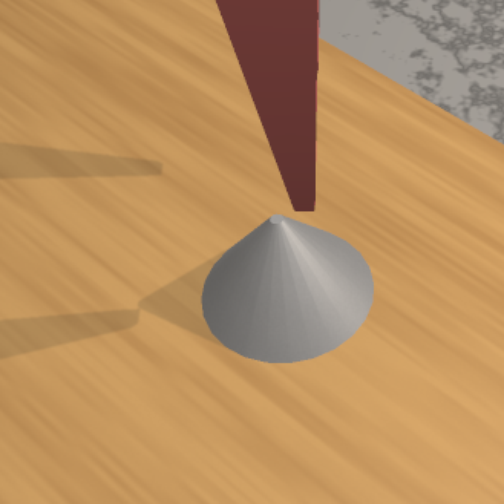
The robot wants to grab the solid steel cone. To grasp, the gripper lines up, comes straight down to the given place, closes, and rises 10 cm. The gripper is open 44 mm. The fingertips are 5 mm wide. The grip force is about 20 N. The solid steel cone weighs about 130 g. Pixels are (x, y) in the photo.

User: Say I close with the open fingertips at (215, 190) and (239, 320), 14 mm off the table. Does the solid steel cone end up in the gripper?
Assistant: No.
